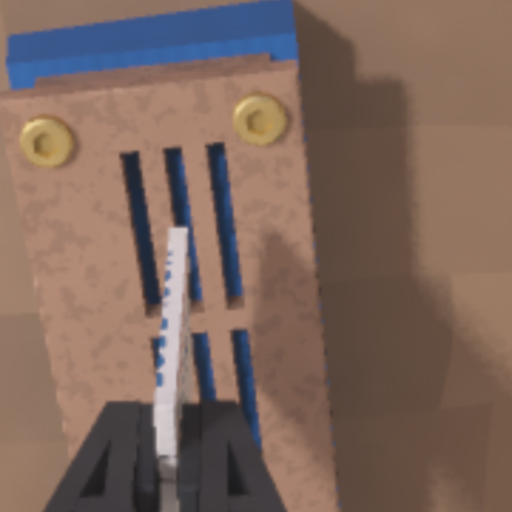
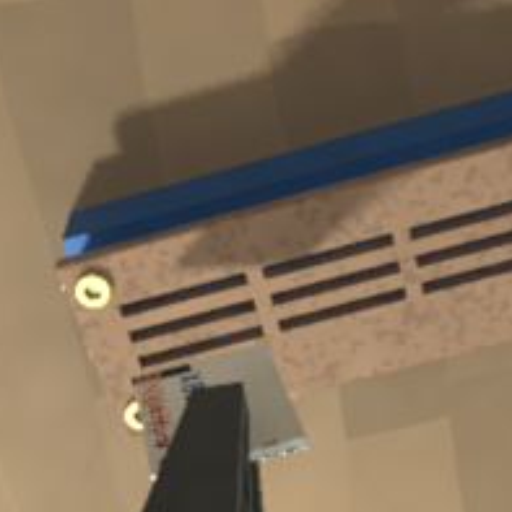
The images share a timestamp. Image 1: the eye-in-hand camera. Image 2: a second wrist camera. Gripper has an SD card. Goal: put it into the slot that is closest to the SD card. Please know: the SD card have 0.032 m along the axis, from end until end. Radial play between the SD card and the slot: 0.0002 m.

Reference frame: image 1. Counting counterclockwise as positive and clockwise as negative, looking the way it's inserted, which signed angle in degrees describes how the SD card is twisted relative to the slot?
-6.0°
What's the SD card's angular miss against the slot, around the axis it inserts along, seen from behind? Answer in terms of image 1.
6.0 degrees clockwise
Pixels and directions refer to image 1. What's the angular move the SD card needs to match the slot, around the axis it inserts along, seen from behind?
6.0 degrees counterclockwise
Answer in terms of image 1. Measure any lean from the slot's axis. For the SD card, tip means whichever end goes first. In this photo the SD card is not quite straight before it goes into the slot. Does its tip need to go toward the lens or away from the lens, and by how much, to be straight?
Away from the lens, 9.4°
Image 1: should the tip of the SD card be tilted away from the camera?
yes
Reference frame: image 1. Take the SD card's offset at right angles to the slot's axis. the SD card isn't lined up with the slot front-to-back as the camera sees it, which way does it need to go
forward, toward the camera
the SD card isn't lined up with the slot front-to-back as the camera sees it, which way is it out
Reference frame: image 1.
back, away from the camera
